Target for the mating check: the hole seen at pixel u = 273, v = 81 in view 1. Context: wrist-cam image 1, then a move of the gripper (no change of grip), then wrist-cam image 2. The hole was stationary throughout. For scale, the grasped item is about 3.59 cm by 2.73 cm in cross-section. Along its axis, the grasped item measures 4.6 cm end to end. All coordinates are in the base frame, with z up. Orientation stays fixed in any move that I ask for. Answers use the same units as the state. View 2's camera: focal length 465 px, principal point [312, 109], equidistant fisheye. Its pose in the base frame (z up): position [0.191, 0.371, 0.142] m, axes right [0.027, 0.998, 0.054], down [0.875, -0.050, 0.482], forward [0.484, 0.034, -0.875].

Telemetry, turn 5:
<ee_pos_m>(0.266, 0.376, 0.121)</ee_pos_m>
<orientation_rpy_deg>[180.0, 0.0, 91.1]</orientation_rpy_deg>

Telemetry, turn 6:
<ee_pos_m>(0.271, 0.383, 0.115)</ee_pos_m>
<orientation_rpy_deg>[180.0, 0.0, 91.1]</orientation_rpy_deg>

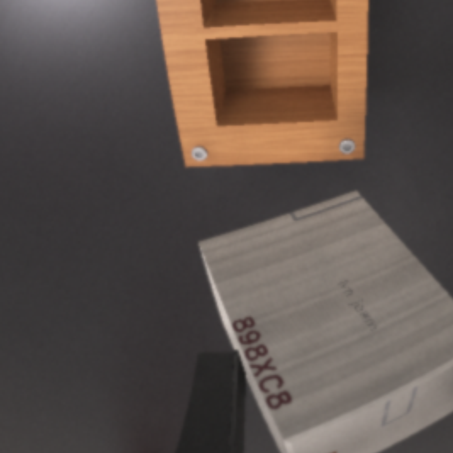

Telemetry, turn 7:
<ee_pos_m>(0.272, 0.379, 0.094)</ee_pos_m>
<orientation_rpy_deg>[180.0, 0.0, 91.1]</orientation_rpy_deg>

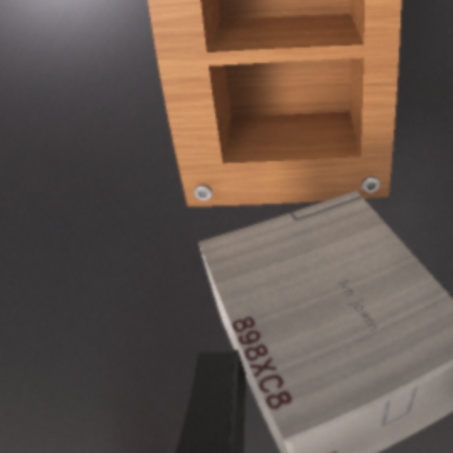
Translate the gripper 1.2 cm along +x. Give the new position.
(0.284, 0.379, 0.094)

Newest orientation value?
[180.0, 0.0, 91.1]
